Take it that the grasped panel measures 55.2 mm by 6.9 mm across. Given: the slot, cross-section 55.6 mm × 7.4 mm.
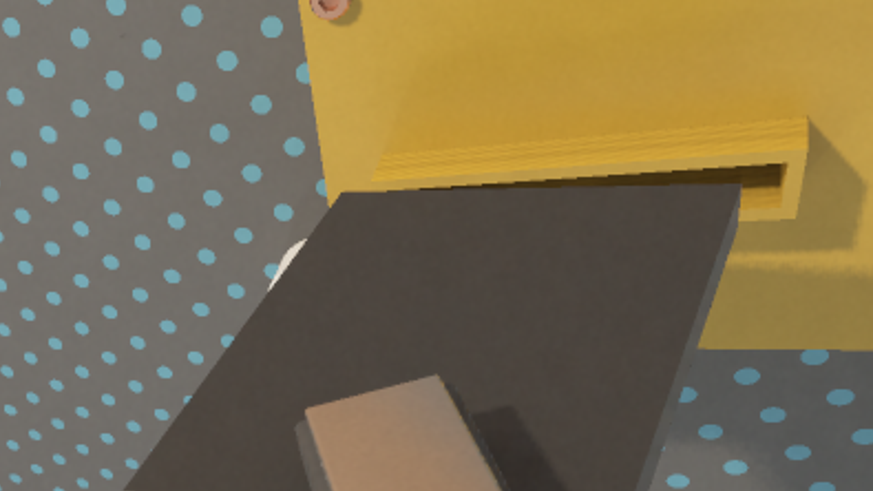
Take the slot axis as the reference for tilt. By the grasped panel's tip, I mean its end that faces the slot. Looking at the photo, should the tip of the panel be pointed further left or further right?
It should be pointed further left.
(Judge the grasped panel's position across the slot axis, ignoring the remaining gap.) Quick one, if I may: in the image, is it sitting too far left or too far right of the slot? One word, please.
left
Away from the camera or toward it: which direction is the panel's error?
Toward the camera.
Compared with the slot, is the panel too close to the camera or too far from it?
Too close
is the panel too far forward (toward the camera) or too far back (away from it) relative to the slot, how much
too far forward, 4.6 mm
